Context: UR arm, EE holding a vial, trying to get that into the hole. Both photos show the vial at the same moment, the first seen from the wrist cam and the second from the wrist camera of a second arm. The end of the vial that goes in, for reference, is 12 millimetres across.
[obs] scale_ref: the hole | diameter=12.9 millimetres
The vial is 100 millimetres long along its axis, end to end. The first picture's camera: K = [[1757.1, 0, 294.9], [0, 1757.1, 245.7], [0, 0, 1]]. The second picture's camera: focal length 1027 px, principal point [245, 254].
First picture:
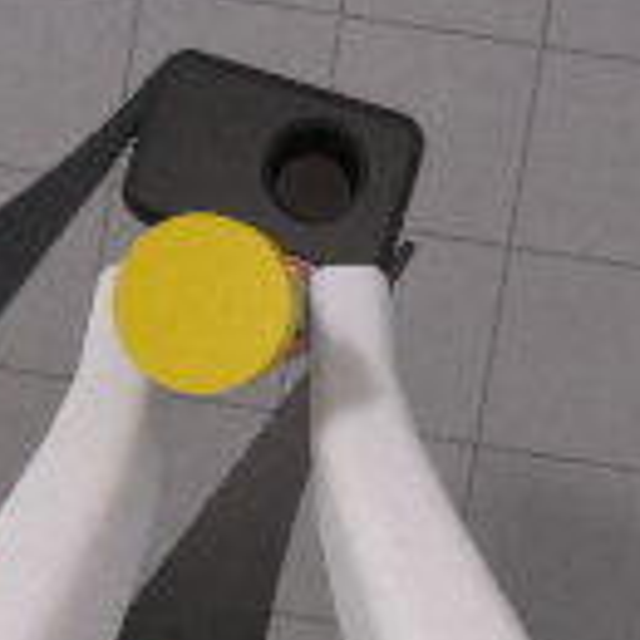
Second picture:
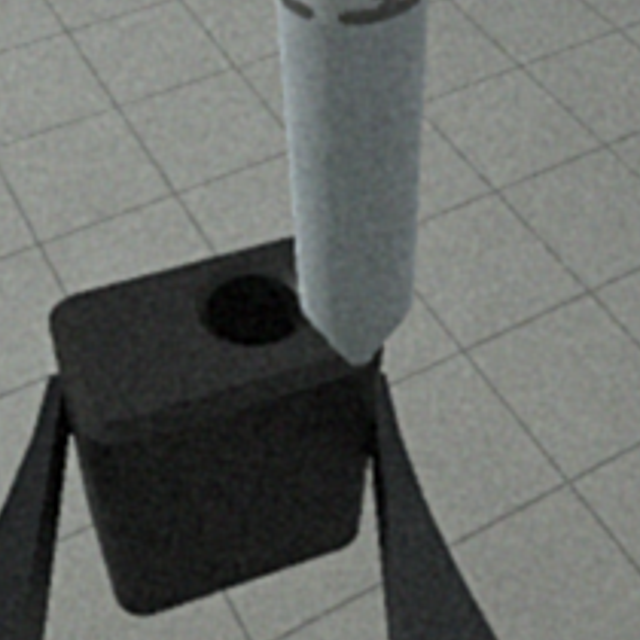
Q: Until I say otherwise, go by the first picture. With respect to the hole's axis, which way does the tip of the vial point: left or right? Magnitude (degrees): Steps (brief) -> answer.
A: Tip at [313, 311]
50 mm back along its center line: [271, 308]
If it were straight, that would be at [318, 308]
The difference has a component of 47.1 px left
At about 9.23 px/mm, that's 47.1 / 9.23 = 5.1 mm
Its back end leans asin(5.1 / 50) = 6° that way, so its tip points right
Answer: 6° right
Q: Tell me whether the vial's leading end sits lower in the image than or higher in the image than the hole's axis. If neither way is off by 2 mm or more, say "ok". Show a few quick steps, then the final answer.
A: Tip at [313, 311], hole at [315, 170]
Gap along the axis ≈ 8.8 mm
Pushed straight in, it lands at [312, 311]
Its miss has a component of 140.6 px toward the bottom of the picture
Scale that way ≈ 7.04 px/mm
Offset = 140.6 / 7.04 = 20.0 mm
Answer: Lower
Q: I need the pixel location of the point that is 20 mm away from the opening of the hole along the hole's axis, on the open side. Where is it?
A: [317, 157]
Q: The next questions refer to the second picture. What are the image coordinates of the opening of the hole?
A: [253, 302]
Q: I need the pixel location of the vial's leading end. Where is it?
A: [357, 354]
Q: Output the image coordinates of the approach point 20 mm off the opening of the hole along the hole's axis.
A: [252, 187]
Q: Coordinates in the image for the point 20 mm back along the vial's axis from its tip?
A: [355, 235]
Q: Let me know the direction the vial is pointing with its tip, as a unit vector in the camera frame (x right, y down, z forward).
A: [0.09, 0.66, 0.74]
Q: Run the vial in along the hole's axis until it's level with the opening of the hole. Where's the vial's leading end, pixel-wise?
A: [352, 400]
